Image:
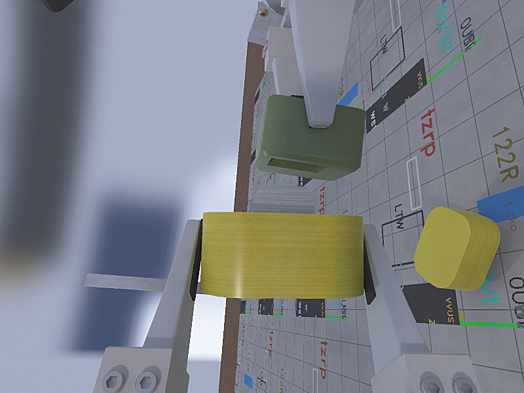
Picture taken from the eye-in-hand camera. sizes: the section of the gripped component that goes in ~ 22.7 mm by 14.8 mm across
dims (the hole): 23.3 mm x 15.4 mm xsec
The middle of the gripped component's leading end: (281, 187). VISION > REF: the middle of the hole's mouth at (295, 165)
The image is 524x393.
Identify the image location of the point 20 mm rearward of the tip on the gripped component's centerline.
(280, 239)

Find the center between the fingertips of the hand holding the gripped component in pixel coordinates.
(280, 226)

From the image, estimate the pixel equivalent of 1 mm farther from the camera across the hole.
0.5

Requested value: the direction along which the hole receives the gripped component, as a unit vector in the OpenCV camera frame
[0.13, -0.99, 0.11]

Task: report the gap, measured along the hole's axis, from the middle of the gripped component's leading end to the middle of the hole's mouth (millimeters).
12.0

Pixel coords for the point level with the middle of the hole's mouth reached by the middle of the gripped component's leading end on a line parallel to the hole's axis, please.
(284, 157)

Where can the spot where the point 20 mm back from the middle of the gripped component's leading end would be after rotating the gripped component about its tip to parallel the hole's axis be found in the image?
(274, 239)

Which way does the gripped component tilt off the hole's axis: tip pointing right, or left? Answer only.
Left

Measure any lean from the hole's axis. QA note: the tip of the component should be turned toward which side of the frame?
Right

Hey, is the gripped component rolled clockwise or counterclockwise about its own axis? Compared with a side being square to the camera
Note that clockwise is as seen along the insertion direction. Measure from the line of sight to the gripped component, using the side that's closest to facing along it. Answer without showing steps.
Clockwise

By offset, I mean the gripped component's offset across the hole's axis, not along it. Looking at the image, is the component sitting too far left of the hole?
Yes

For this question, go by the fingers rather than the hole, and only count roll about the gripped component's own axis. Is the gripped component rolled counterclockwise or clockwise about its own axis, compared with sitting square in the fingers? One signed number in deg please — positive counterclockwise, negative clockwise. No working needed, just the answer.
-6.0

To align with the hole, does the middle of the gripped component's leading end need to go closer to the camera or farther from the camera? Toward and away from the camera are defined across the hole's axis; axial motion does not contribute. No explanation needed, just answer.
Farther
